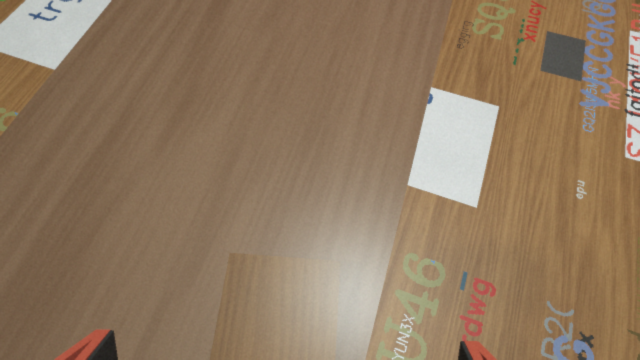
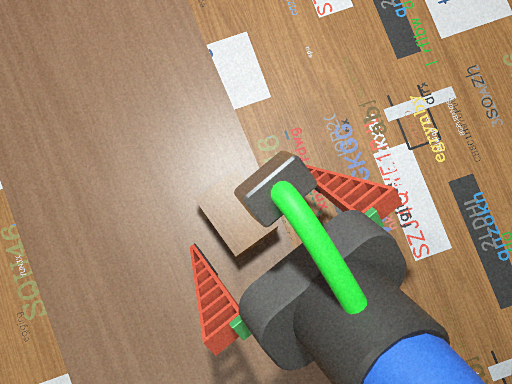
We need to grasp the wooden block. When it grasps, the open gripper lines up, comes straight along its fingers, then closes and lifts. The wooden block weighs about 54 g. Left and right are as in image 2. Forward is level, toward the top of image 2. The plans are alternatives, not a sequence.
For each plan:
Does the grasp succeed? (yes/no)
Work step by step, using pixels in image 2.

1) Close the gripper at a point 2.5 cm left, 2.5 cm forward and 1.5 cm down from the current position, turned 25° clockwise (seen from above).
Open fingertips: [159, 194] and [275, 167]
Their height above the table: 5.0 cm
Way in: clear.
Between the pads: nothing. They close 2.0 cm to the side of it.
Answer: no

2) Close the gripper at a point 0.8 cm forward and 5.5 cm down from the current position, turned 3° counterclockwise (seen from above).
Open fingertips: [206, 244] and [289, 172]
Their height above the table: 0.9 cm
Way in: clear.
The fingers overlap it by 3.8 cm from their tips.
Width at the pads: 4.5 cm
Once gripped, the pads press on it head-on.
Weight: about 54 g
Center of mass: [236, 214]
The pads can hold that.
Answer: yes

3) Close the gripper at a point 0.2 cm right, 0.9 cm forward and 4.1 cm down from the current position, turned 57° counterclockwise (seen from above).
Open fingertips: [244, 149] and [255, 261]
Their height above the table: 2.4 cm
Way in: clear.
The fingers overlap it by 1.7 cm from their tips.
They meet a corner or a slope.
That's too steep for friction to hold.
Answer: no
